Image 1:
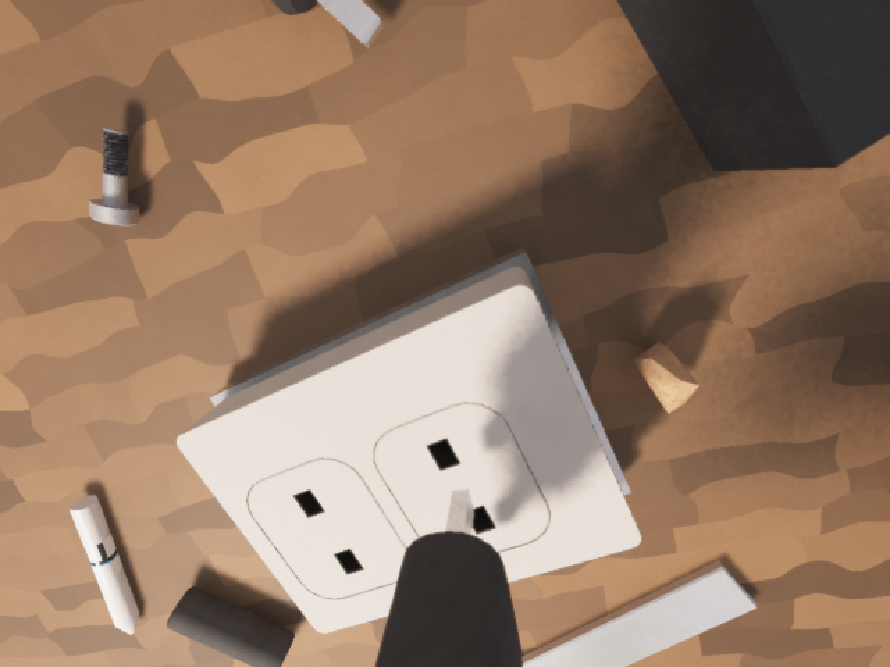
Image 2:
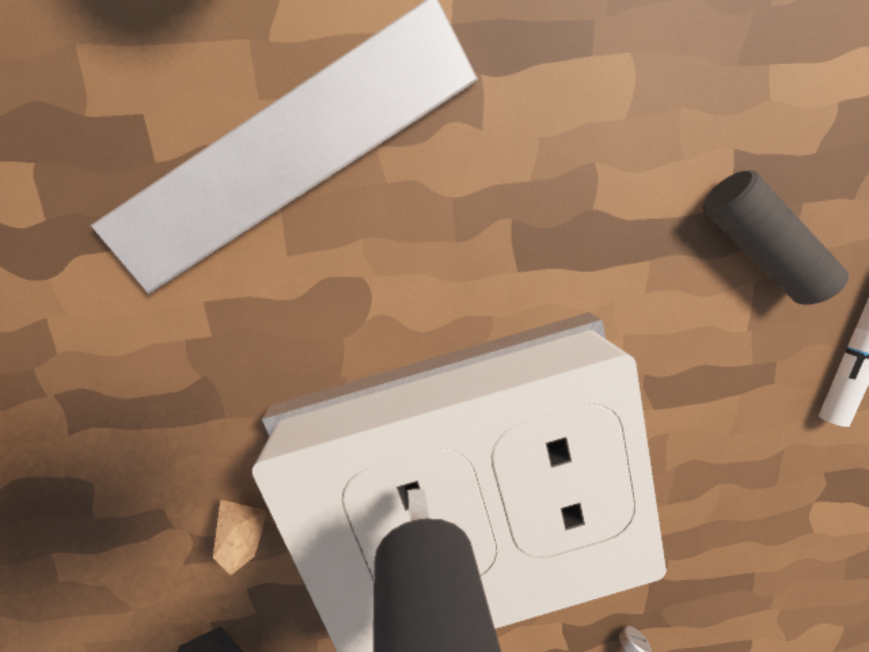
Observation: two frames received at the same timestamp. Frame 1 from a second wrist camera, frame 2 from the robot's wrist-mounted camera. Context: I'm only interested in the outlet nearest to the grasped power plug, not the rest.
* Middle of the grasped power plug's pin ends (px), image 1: [471, 535]
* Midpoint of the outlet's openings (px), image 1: [462, 488]
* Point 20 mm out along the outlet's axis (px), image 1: [456, 548]
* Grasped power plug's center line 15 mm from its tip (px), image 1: [466, 591]
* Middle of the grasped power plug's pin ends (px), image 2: [417, 537]
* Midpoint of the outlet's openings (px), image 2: [422, 527]
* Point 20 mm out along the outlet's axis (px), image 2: [427, 590]
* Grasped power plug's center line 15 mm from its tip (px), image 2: [422, 587]
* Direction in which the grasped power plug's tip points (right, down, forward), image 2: [-0.12, -0.25, 0.96]
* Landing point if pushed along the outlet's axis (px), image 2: [415, 510]
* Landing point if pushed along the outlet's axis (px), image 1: [473, 506]
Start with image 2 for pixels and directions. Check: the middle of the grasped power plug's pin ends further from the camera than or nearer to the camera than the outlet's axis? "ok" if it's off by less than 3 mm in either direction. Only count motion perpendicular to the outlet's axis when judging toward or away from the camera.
Nearer
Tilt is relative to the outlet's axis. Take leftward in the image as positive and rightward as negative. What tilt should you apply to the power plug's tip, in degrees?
-2°
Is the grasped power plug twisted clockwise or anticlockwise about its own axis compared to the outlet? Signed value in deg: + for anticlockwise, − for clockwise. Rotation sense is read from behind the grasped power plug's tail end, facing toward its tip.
-15
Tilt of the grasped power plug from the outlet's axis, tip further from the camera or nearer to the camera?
Further
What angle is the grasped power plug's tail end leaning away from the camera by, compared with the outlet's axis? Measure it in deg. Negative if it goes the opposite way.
-2
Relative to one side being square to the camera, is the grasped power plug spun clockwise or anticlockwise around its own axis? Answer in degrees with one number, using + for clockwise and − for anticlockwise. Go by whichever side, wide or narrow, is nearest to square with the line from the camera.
4
